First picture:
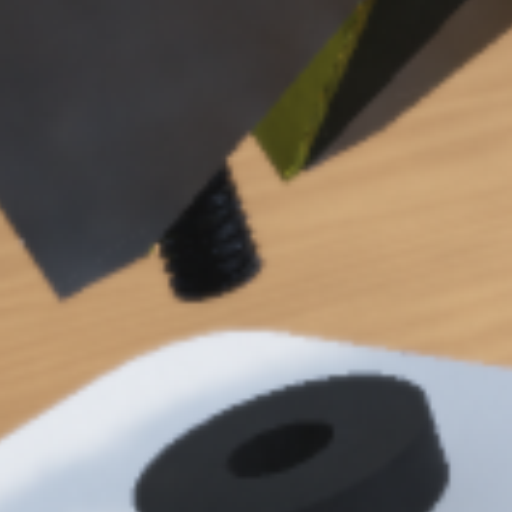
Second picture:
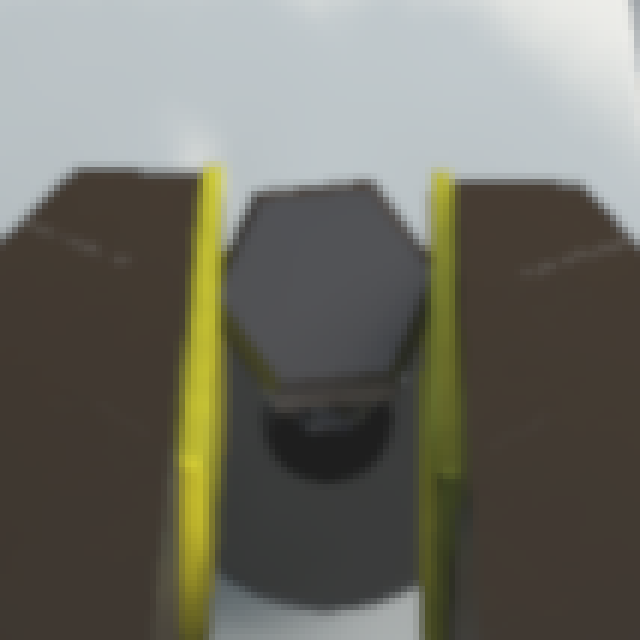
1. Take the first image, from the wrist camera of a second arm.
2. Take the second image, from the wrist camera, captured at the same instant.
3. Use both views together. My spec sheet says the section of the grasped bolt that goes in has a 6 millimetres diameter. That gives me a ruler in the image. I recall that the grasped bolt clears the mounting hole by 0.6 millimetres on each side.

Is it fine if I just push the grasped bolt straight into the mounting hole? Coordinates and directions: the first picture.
Yes. It's lined up and straight, so slide it straight in.
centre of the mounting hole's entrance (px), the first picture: (279, 448)
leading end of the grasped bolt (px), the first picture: (218, 281)
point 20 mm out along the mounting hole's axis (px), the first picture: (173, 142)
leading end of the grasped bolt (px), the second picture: (325, 374)
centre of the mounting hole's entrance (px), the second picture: (327, 417)
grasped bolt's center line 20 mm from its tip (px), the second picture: (324, 290)
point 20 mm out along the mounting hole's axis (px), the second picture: (326, 345)
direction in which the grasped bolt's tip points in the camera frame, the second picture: [0.04, 0.31, 0.95]
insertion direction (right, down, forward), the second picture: [0.04, 0.31, 0.95]
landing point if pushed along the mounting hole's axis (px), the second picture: (325, 413)
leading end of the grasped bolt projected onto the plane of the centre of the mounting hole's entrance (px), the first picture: (276, 448)
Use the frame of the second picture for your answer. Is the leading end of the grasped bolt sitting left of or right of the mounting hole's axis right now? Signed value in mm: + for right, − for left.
-0.1
